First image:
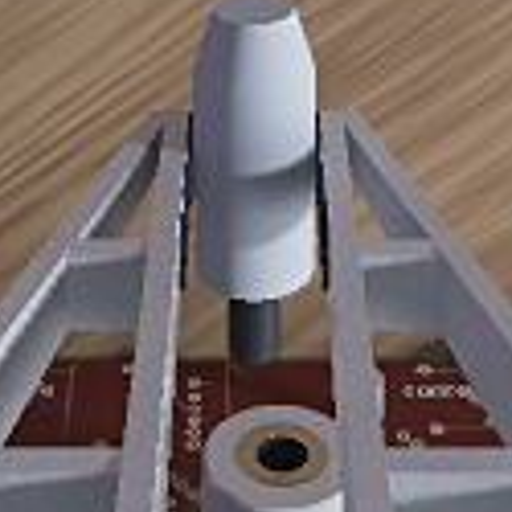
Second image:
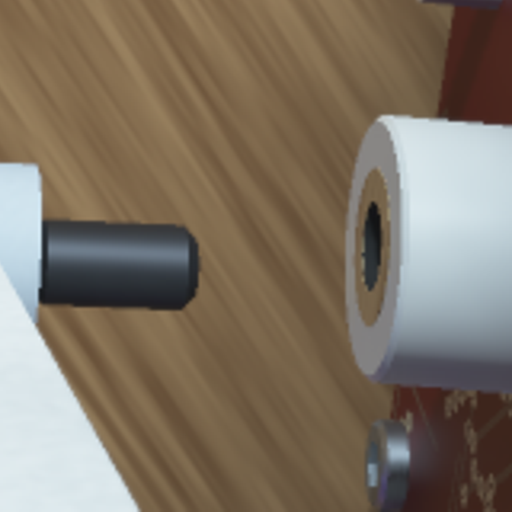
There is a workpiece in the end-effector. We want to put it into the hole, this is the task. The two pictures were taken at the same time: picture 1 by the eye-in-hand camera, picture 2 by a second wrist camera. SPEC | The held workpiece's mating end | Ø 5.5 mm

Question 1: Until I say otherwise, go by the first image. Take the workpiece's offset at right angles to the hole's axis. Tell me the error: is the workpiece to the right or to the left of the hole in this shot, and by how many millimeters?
To the left, 3.3 millimeters
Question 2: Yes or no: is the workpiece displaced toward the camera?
No
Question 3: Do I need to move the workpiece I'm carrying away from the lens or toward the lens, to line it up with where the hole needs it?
I need to move it toward the lens.
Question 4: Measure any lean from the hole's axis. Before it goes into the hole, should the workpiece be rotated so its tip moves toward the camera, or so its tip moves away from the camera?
It should be rotated so its tip moves toward the camera.
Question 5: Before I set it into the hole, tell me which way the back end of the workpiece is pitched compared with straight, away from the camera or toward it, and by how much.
Toward the camera by 2°
